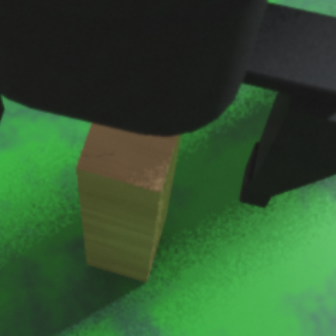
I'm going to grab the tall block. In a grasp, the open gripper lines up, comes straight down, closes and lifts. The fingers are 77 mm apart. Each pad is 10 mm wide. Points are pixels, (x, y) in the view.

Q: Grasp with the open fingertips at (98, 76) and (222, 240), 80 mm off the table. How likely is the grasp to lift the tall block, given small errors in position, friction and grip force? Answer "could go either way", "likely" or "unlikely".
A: could go either way
